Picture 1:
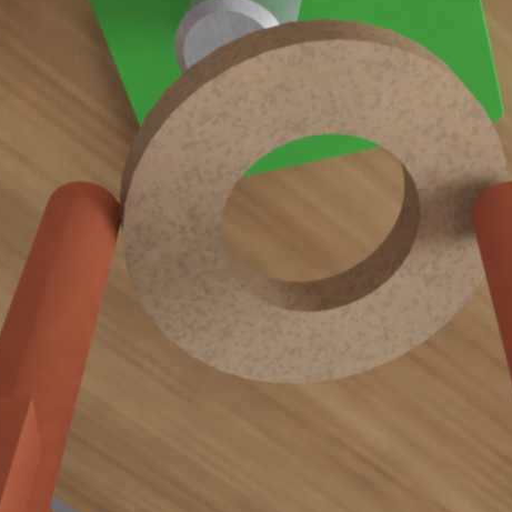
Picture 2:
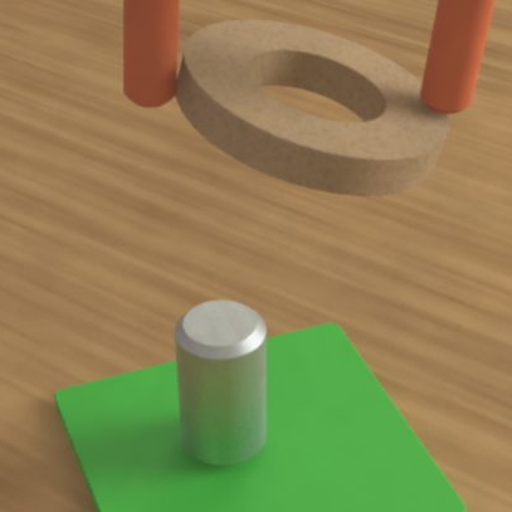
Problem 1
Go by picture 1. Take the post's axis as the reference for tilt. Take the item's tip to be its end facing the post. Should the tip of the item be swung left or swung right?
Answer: It should be swung right.

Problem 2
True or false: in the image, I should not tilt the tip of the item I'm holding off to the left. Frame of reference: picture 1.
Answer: True

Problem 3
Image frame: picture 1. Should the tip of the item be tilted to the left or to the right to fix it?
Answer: The tip should be tilted to the right.

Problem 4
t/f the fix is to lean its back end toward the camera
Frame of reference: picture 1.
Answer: false

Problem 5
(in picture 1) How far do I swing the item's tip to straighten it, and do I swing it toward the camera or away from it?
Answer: 5°, toward the camera

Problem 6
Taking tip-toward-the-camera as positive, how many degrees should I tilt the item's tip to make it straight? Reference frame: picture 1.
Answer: 5 degrees

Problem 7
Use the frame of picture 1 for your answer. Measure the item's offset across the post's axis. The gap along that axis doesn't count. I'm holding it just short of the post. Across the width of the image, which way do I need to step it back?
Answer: To the left.

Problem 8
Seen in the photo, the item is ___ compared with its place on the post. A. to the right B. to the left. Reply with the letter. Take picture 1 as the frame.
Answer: A

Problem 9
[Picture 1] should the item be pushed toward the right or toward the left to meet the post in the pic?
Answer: toward the left
